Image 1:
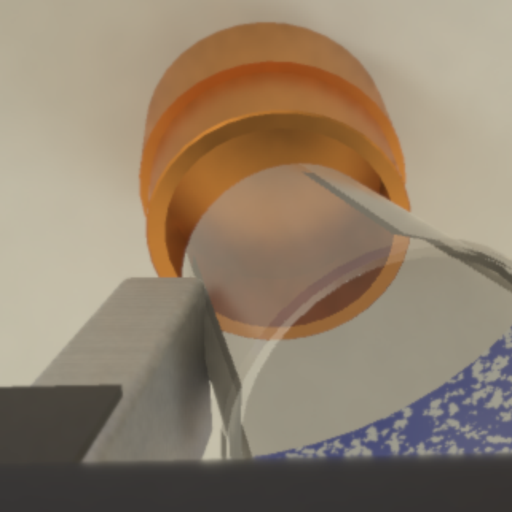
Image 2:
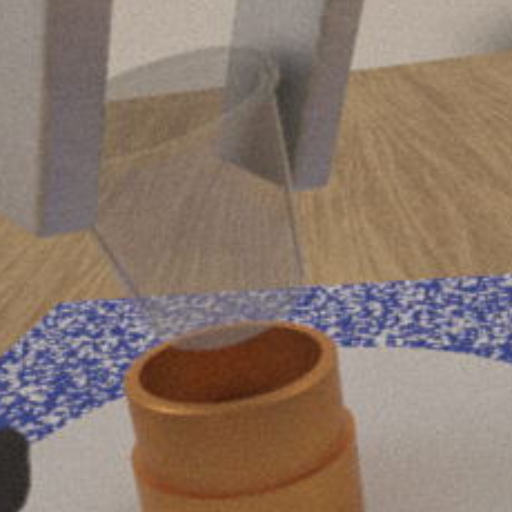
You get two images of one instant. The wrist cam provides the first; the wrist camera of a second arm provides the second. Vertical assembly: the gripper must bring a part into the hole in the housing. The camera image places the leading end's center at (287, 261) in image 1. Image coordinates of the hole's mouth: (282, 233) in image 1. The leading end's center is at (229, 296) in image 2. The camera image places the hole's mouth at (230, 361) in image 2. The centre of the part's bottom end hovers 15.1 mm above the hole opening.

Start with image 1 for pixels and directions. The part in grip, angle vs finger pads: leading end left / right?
left

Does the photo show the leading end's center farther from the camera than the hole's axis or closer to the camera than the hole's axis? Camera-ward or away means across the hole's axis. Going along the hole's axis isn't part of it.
closer

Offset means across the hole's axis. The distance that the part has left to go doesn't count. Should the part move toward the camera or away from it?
away

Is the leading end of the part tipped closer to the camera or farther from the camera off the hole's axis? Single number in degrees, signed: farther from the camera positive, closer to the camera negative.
0
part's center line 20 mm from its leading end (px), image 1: (336, 323)
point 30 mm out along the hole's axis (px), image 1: (295, 330)
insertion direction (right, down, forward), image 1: [-0.19, -0.50, 0.85]
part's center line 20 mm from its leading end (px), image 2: (195, 213)
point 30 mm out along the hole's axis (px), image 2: (207, 224)
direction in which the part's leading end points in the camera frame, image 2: [0.28, 0.77, 0.57]
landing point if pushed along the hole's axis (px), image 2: (240, 363)
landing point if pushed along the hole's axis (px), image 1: (281, 217)

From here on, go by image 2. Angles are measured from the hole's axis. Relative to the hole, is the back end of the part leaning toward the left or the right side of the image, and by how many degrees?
Toward the left side, 11 degrees

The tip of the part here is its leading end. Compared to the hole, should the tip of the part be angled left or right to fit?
Left.
